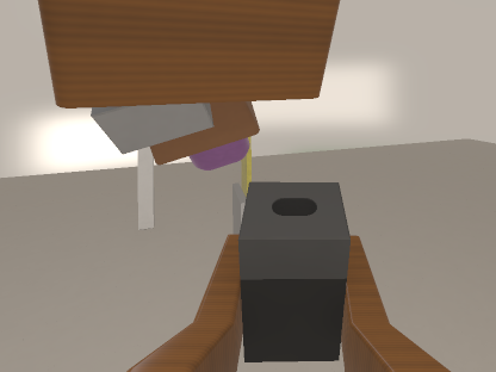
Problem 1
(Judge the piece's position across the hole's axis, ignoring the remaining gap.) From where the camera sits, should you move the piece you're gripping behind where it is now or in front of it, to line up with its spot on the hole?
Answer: Behind

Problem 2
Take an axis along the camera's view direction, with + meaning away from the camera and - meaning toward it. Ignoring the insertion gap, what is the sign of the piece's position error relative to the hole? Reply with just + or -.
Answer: -

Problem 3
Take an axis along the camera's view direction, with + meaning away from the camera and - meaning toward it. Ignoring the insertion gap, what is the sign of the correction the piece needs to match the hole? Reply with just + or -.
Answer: +

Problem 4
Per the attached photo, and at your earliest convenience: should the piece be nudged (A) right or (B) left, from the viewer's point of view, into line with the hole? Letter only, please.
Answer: A

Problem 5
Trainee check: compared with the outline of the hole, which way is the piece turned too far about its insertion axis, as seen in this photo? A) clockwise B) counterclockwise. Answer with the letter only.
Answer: B

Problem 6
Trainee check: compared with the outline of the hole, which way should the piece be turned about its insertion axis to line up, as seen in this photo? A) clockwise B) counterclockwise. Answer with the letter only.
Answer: A

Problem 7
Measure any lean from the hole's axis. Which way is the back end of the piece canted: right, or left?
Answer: It's canted left.

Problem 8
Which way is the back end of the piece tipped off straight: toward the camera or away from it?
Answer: The back end is tipped toward the camera.

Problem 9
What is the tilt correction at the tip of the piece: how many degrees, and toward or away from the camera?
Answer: 23° toward the camera

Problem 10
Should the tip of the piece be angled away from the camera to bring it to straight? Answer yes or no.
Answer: no
